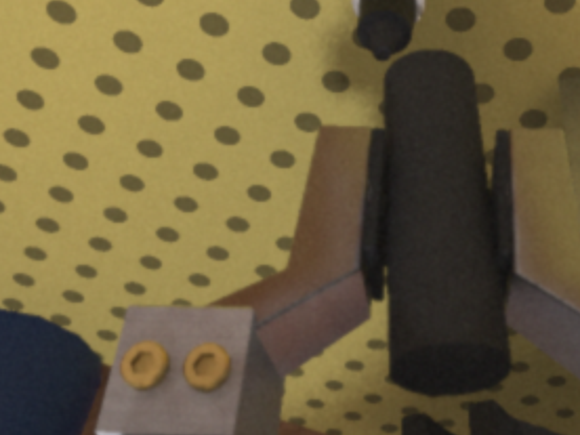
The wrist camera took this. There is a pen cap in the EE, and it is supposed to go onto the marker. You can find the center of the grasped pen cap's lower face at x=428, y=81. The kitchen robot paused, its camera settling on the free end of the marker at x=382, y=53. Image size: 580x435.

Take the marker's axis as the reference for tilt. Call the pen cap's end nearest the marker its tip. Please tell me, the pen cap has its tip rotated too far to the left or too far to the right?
Too far to the left.
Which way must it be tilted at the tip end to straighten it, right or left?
right
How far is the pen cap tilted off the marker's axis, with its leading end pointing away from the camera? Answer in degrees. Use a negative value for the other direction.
-5.8
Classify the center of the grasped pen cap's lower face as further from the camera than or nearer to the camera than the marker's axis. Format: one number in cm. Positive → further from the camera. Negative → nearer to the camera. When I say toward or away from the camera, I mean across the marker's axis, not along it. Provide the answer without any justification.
-0.25
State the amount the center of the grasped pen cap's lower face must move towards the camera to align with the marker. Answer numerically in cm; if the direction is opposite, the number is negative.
-0.25
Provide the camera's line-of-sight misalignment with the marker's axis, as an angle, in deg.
37.4
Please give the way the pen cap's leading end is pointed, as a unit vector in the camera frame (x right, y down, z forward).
[-0.04, -0.73, 0.69]
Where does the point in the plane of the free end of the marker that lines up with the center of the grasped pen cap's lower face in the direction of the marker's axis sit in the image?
x=430, y=48
